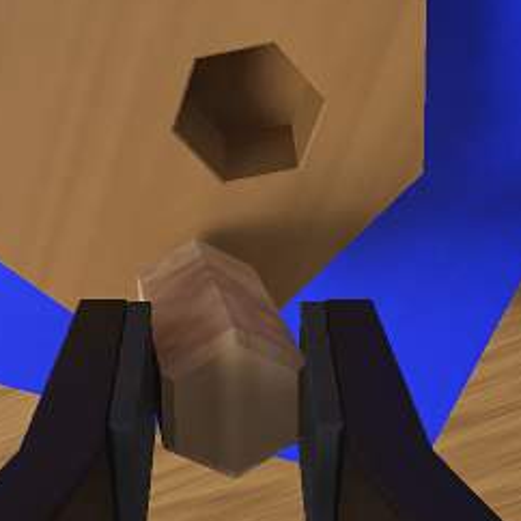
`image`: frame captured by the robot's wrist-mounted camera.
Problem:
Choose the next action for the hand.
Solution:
Swing the held peg's rear end 9° left and 10° farther from the camera, pivoting on its tip. Roll it 18° clockwise, as seen from its rear end. Move the held peg 6 mm right and 23 mm closer to the camera. Then slide it straight in.
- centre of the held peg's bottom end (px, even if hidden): (195, 297)
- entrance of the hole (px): (249, 115)
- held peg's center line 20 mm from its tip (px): (218, 361)
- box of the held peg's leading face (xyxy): [146, 247, 242, 345]
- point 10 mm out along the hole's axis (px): (250, 146)
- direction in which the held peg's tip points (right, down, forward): [-0.16, -0.31, 0.94]
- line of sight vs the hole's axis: 20°
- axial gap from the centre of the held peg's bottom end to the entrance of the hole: 3 mm
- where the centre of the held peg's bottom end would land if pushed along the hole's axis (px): (195, 285)
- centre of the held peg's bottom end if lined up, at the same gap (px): (249, 125)
